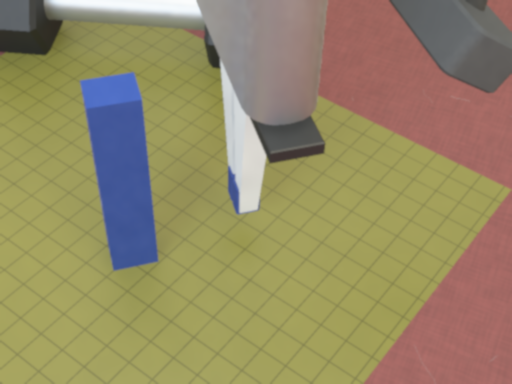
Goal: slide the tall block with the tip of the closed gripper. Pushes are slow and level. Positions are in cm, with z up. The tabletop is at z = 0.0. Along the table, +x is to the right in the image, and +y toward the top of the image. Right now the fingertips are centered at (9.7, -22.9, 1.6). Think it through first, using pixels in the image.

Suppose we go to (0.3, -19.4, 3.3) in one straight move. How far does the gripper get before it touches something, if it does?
Path of the gripper's tip: (243, 200) to (62, 124)
Height above the table: 1.6 cm to 3.3 cm
Nothing is in the way.
Answer: All the way
